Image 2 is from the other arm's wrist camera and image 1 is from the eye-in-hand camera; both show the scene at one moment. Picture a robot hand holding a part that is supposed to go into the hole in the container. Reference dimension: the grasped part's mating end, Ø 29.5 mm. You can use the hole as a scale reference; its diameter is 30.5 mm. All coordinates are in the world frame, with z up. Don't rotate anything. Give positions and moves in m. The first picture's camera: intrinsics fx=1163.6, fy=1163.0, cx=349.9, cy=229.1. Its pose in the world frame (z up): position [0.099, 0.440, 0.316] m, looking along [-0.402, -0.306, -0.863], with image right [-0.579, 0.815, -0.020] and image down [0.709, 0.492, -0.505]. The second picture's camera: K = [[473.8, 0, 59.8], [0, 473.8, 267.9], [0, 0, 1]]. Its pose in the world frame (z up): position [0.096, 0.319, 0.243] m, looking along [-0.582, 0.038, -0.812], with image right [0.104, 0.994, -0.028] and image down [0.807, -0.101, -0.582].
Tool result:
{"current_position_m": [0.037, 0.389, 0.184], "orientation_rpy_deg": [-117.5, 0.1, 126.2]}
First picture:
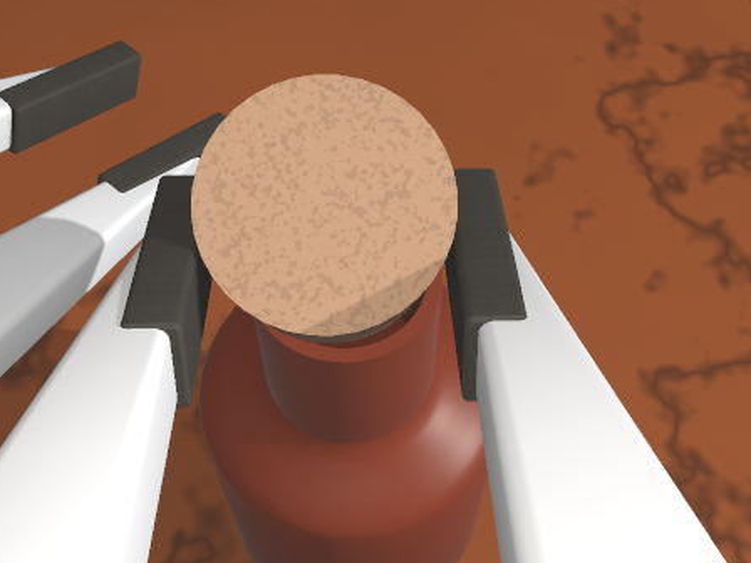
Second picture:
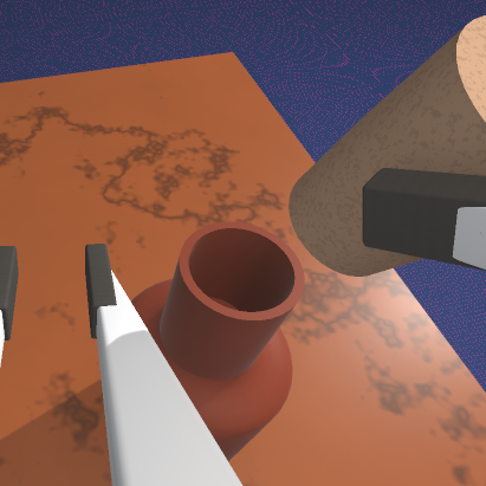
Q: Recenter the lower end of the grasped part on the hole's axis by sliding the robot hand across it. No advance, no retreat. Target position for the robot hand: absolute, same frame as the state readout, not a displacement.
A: [0.024, 0.381, 0.184]
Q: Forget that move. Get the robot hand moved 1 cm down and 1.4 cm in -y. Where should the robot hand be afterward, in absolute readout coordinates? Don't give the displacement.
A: [0.037, 0.375, 0.174]
